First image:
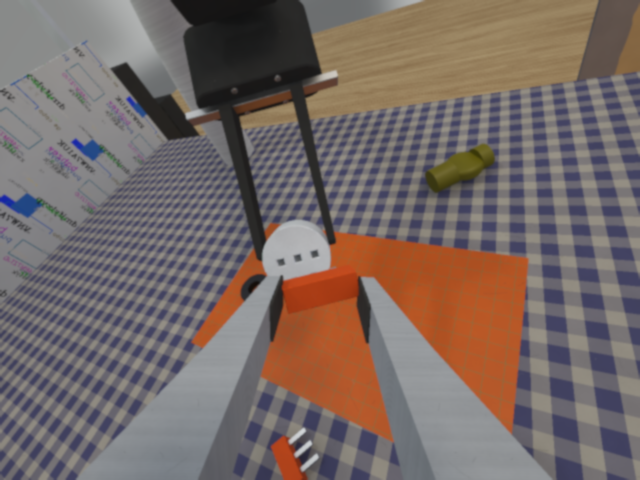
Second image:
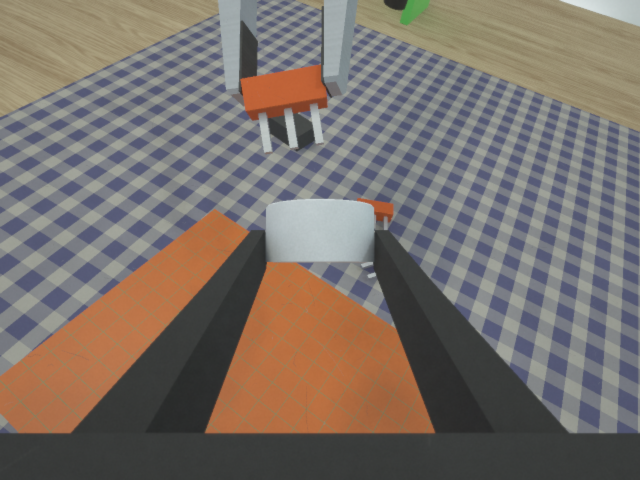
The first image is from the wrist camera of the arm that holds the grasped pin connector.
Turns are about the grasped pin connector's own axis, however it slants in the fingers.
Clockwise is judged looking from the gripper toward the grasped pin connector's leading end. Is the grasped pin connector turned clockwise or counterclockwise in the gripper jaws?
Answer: Counterclockwise
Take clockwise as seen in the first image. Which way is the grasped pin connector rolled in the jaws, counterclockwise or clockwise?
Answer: Counterclockwise
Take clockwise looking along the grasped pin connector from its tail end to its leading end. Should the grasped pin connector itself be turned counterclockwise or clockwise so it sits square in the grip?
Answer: Clockwise
